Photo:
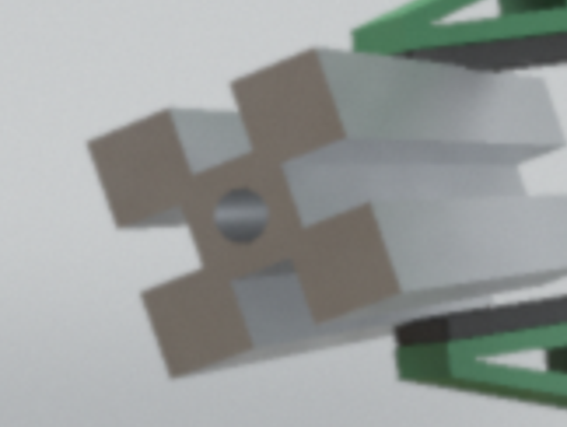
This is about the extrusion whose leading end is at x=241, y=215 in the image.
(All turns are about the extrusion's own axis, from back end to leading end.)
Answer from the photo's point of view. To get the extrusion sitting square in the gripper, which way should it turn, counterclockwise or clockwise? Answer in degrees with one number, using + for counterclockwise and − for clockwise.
-12
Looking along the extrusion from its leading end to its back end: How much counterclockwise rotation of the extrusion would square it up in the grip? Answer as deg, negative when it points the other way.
-12
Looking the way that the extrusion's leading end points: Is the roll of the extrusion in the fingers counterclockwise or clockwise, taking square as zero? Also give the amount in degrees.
Clockwise, 12°
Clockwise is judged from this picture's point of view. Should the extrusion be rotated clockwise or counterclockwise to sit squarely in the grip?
Clockwise
